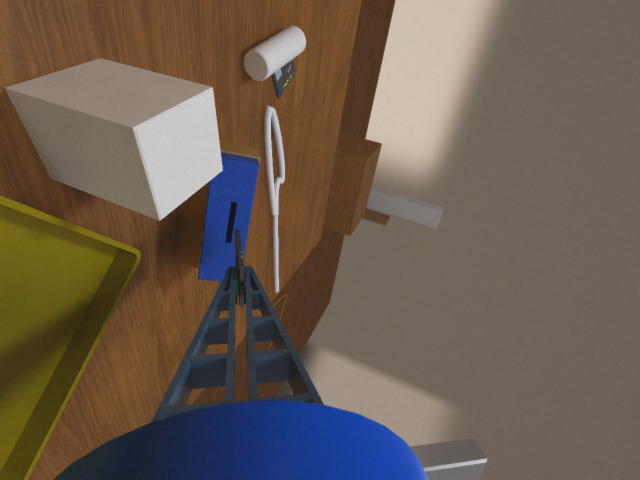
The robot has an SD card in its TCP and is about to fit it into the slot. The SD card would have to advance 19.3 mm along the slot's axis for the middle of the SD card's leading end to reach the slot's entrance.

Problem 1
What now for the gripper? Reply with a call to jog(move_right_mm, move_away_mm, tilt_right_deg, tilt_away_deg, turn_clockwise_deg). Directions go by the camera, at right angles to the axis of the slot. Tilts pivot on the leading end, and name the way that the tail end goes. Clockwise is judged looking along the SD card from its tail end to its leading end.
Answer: jog(-3.7, -7.0, -4, -8, 9)
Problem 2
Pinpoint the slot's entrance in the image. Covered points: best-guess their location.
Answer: (231, 223)
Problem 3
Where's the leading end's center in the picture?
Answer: (237, 248)
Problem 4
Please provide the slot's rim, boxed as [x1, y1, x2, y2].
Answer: [225, 201, 237, 243]
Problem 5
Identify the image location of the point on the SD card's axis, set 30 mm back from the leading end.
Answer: (241, 284)
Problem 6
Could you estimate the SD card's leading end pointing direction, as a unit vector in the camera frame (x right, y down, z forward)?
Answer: [-0.24, -0.53, 0.81]
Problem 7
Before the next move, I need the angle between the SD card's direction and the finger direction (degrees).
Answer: 9.3 deg
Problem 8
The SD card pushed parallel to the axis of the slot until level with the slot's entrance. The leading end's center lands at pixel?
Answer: (237, 234)
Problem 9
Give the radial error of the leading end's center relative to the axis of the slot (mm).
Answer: 7.9 mm
